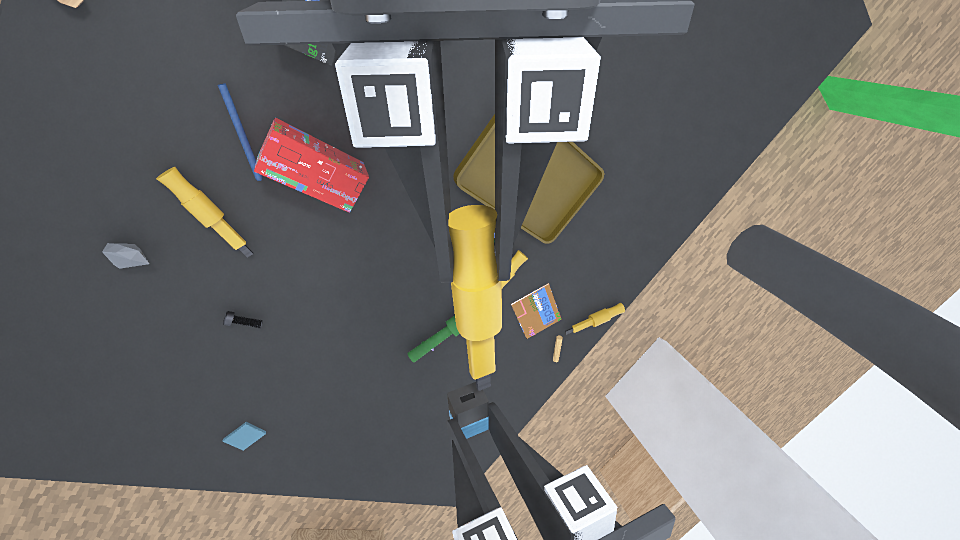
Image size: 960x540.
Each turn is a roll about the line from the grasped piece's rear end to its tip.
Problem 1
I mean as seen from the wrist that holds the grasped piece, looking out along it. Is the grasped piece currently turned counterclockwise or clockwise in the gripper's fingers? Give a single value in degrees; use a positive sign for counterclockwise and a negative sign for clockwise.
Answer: 21.9

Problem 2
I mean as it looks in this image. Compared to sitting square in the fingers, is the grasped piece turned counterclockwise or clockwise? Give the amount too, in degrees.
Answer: Counterclockwise, 21.9 degrees

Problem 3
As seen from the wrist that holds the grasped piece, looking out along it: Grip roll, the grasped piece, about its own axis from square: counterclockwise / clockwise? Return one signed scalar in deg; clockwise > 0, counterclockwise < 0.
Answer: -21.9

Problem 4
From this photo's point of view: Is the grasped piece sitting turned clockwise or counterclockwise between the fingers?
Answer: Counterclockwise
